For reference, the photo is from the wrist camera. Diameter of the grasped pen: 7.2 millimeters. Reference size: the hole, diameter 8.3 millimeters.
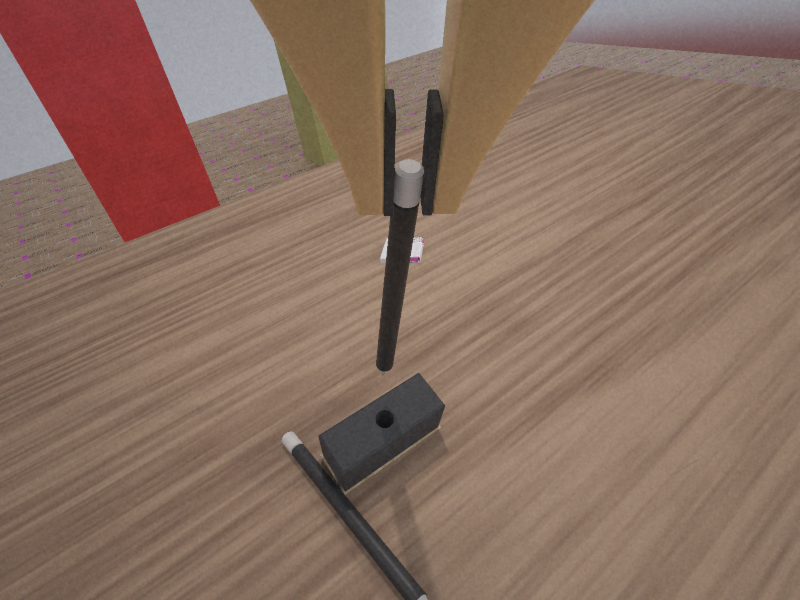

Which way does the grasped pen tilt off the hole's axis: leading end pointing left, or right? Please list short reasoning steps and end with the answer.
Leading end at (383, 374)
50 mm back along its center line: (391, 308)
If it were straight, that would be at (386, 307)
The difference has a component of 5.0 px right
At about 2.9 px/mm, that's 5.0 / 2.9 = 1.7 mm
Its rear end leans asin(1.7 / 50) = 2° that way, so its leading end points left
So: left

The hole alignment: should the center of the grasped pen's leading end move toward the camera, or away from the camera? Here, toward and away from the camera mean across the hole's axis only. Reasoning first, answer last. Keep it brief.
Leading end at (383, 374), hole at (384, 418)
Gap along the axis ≈ 13.6 mm
Pushed straight in, it lands at (382, 388)
Its miss has a component of 30.4 px away from the camera
Scale that way ≈ 2.09 px/mm
Offset = 30.4 / 2.09 = 14.5 mm
So: toward
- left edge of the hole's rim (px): (375, 418)
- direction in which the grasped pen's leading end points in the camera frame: [-0.09, 0.58, 0.81]
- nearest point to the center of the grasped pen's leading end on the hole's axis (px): (385, 406)
